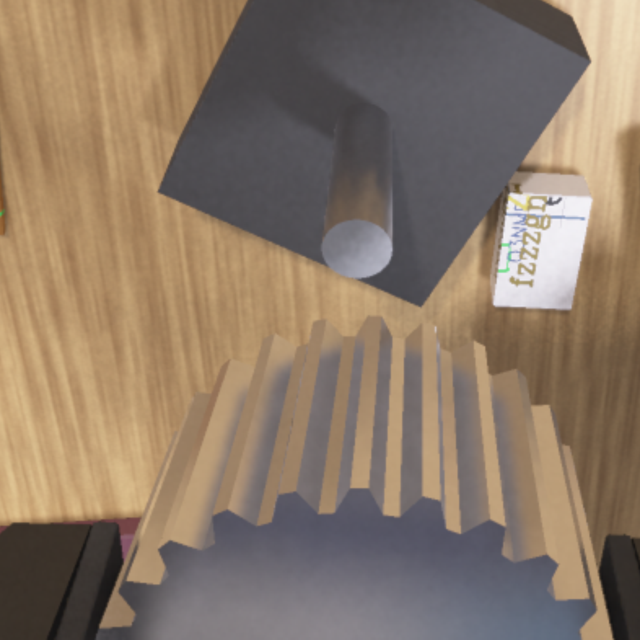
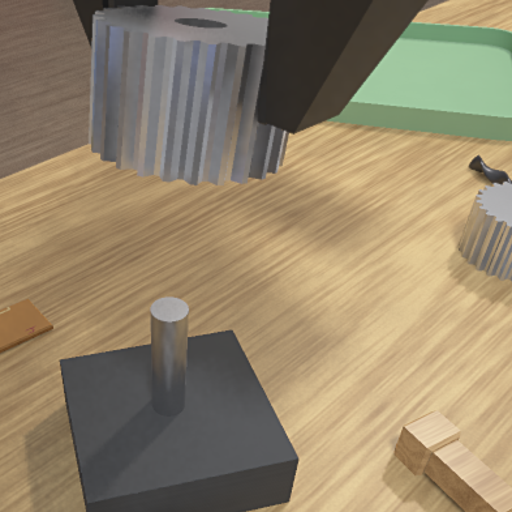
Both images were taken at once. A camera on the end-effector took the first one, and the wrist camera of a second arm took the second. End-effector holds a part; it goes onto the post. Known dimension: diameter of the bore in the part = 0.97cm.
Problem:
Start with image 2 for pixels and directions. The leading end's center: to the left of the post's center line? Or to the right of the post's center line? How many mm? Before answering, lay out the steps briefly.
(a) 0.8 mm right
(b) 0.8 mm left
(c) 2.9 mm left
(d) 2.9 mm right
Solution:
Leading end at (185, 147), post at (169, 309)
Gap along the axis ≈ 43.4 mm
Pushed straight on, it lands at (181, 312)
Its miss has a component of 11.6 px to the right
Scale that way ≈ 4.05 px/mm
Offset = 11.6 / 4.05 = 2.9 mm
Answer: d

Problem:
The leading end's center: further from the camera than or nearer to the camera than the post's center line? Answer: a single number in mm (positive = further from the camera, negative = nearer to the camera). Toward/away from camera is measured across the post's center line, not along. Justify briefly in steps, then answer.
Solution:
Image 2: leading end at (185, 147), post at (169, 309)
Image 1: leading end at (370, 497), post at (356, 249)
Let g be the gap along the axis, d the offset away from image 2's camera, and s the offset to the right in image 2
s ≈ 2.9 mm
In image 2 it looks 32.6 mm out along the axis: 0.77 g + 0.64 d - 0.01 s = 32.6
In image 1 it looks 23.4 mm out along the axis: 0.57 g - 0.54 d - 0.62 s = 23.4
Solving: g = 43.2 mm, d = -1.0 mm
Answer: -1.0

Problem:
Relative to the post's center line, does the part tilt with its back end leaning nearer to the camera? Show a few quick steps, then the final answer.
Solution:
If it were straight, the part would be seen about 64° from end-on
It's seen about 72° from end-on
Its back end leans 72 - 64 = 8° further from the camera, so its leading end points nearer to the camera
Answer: No

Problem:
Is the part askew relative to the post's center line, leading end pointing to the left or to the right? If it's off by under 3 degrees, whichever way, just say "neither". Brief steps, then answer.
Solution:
Leading end at (185, 147)
20 mm back along its center line: (198, 42)
If it were straight, that would be at (188, 45)
The difference has a component of 10.3 px to the right
At about 5.47 px/mm, that's 10.3 / 5.47 = 1.9 mm
Its back end leans asin(1.9 / 20) = 5° that way, so its leading end points to the left
Answer: Left

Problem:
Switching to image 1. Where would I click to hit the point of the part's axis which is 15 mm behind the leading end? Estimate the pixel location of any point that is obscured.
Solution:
(361, 620)

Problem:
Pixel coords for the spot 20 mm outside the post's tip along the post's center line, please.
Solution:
(351, 347)

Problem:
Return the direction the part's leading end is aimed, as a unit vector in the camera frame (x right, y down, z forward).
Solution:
[0.02, -0.34, 0.94]

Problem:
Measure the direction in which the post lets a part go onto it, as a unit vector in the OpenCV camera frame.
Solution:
[-0.01, -0.48, 0.88]

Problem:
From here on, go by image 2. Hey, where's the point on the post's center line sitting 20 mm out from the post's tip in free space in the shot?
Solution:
(170, 241)

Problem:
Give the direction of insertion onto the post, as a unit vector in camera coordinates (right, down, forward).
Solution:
[0.03, 0.76, 0.65]

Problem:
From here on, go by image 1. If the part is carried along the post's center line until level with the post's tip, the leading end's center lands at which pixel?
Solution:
(377, 241)
